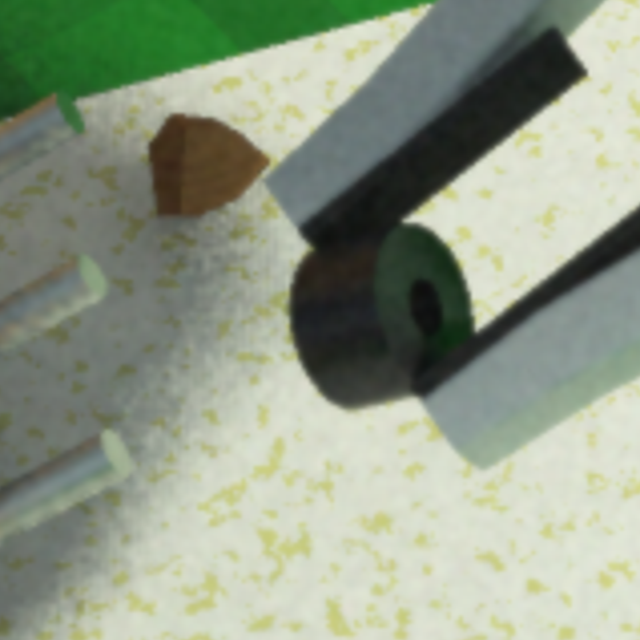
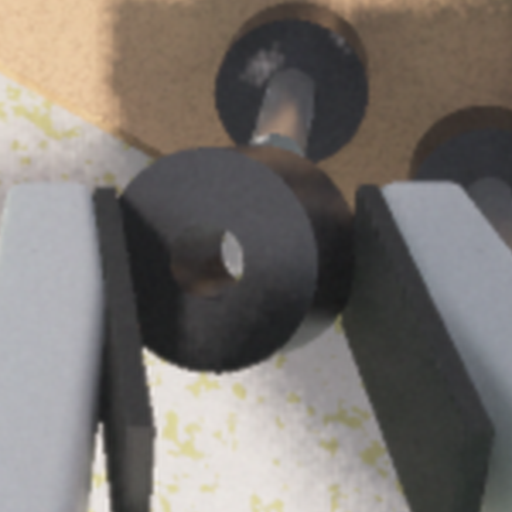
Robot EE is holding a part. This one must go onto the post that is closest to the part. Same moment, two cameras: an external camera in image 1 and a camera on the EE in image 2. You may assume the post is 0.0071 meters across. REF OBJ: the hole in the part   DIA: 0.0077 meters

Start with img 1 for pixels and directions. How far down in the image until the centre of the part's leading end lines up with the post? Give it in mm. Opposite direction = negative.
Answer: 0.4

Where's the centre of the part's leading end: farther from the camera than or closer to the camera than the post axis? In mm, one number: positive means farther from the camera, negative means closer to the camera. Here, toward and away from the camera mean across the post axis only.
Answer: -0.6

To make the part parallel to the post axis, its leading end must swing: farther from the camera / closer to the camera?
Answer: Closer

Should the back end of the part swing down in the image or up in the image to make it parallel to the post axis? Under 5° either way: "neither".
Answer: Up

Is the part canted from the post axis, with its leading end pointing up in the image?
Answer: Yes
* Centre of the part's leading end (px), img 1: (338, 328)
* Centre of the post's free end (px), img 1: (116, 452)
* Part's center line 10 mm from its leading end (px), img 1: (398, 313)
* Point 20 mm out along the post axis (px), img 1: (234, 389)
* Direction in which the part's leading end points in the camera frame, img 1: [-0.81, 0.12, 0.58]
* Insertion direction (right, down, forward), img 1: [-0.84, 0.40, 0.36]
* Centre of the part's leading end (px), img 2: (256, 250)
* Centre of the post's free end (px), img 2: (275, 160)
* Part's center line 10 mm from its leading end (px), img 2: (222, 257)
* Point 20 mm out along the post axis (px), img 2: (264, 206)
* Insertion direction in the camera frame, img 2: [0.24, -0.29, 0.93]
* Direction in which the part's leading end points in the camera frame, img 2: [0.49, -0.05, 0.87]
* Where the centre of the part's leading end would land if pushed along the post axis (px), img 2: (277, 155)
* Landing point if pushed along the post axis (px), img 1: (113, 450)
